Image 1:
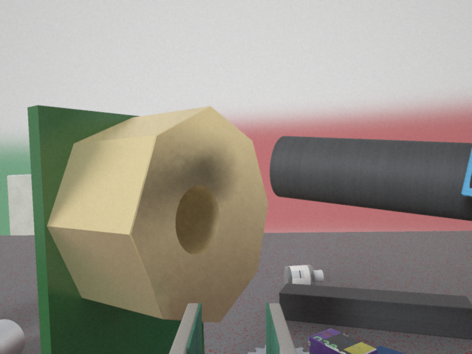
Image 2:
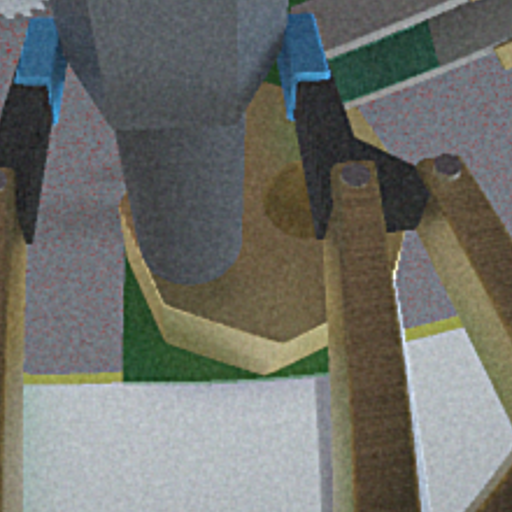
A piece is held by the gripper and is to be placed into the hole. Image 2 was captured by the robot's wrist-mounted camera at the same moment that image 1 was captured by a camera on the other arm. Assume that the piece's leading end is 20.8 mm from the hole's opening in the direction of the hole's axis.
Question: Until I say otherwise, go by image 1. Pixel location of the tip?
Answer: (282, 166)

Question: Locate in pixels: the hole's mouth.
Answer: (199, 220)

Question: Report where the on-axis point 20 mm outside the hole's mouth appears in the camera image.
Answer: (238, 222)

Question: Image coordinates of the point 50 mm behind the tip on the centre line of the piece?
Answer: (396, 175)

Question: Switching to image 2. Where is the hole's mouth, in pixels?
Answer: (306, 198)

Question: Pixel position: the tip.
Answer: (190, 239)

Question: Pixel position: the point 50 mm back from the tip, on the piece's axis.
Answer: (181, 140)

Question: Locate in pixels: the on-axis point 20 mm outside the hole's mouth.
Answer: (316, 171)

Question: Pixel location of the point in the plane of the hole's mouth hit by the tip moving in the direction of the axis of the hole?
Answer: (189, 263)

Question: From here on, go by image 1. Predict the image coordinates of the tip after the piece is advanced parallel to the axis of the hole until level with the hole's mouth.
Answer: (245, 167)

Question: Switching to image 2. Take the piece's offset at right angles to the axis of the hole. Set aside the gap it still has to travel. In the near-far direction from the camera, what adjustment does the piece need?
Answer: Move it farther from the camera.

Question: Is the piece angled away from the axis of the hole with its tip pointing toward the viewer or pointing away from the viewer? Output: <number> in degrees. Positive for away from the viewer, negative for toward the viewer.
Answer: -5

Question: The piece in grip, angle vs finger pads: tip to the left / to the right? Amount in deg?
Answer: Right, 3°

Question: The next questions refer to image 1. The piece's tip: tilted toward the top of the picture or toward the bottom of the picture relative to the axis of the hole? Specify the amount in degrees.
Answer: Up, 6°

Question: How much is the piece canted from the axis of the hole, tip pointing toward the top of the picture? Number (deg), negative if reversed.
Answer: 6
